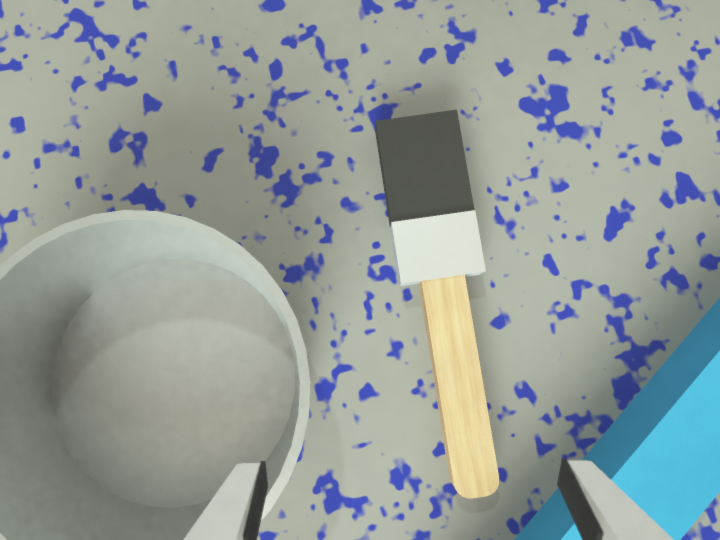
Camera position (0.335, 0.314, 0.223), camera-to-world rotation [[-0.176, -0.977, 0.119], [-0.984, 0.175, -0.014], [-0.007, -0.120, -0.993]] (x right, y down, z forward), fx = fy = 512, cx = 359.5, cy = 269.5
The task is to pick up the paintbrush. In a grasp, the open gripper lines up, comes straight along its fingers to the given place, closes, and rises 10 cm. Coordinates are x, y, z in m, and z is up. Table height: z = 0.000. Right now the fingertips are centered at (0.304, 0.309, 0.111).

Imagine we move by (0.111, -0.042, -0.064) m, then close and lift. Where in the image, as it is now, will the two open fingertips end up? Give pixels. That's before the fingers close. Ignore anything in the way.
(367, 88) and (536, 86)

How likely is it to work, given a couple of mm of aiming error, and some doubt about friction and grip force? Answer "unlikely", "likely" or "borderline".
unlikely

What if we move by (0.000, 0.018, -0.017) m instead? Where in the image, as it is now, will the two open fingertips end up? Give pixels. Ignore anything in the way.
(205, 468) and (458, 465)
